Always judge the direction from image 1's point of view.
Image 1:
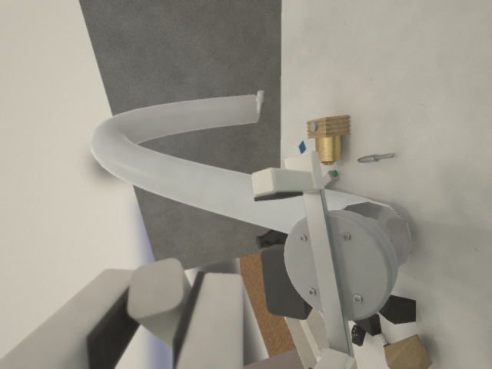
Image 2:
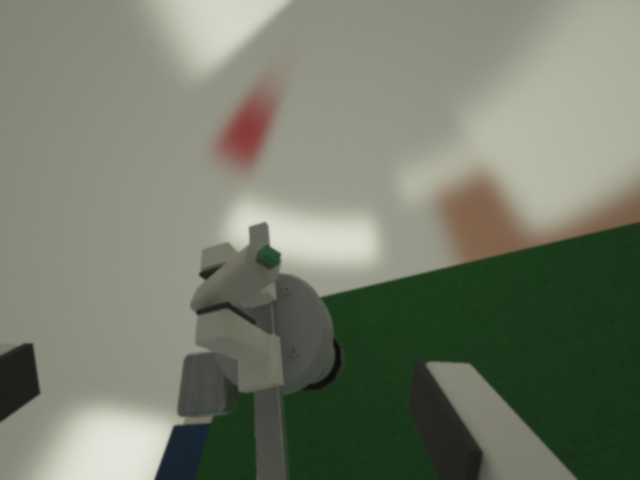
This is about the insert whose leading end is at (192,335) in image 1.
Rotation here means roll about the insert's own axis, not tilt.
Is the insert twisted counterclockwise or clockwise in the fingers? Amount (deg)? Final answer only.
17° counterclockwise
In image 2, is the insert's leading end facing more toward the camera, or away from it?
Toward
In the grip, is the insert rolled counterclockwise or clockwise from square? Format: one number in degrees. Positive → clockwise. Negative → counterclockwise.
-17
